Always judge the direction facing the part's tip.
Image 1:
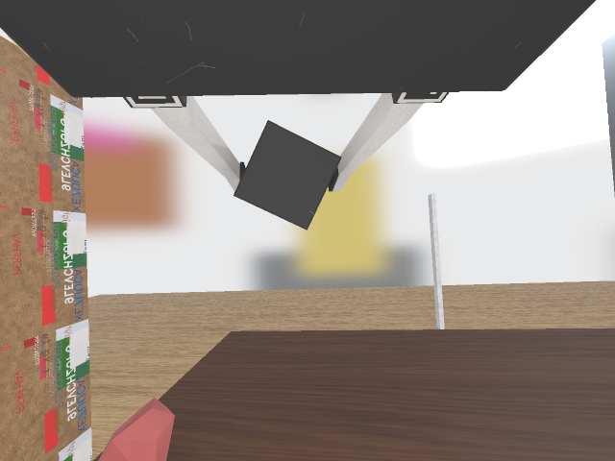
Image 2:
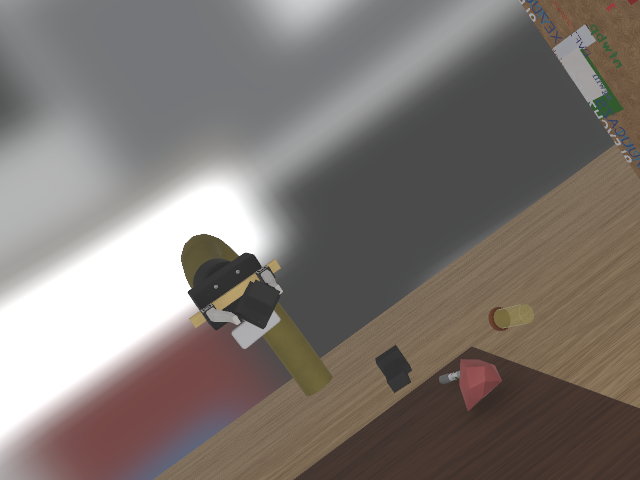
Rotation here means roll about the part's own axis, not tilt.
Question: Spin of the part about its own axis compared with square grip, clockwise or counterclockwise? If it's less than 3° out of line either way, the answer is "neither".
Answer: Counterclockwise
